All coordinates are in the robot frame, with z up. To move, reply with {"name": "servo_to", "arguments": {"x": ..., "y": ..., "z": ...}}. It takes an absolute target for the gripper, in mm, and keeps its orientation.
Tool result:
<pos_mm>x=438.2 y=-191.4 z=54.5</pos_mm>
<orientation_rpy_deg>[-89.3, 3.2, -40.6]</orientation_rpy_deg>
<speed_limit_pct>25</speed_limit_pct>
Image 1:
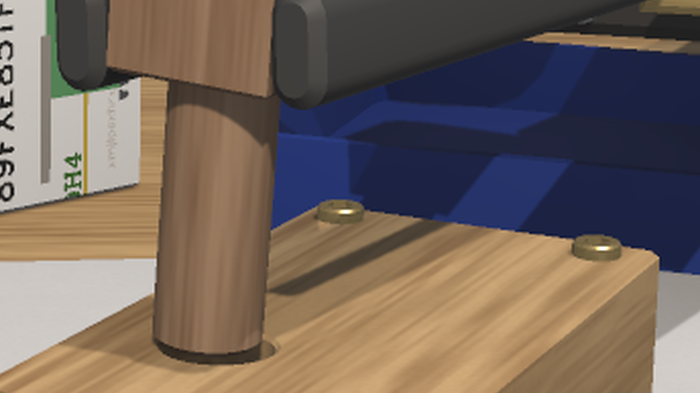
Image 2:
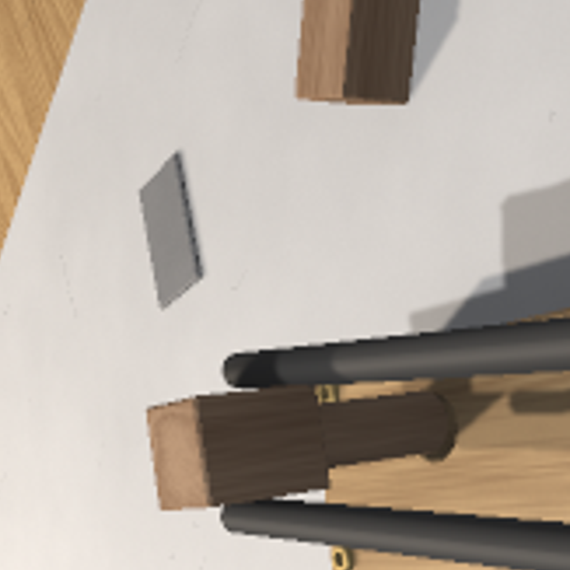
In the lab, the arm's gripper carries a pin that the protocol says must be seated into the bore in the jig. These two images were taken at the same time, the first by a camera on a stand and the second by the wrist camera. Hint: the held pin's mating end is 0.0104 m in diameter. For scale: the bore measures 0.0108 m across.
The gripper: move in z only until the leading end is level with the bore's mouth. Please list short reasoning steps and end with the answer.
Now at x=438.2 y=-191.4 z=54.5
Move by x=0.0 y=0.0 z=-0.5
x: 438.2 + 0.0 = 438.2
y: -191.4 + 0.0 = -191.4
z: 54.5 - 0.5 = 54.0
Final answer: {"name": "servo_to", "arguments": {"x": 438.2, "y": -191.4, "z": 54.0}}
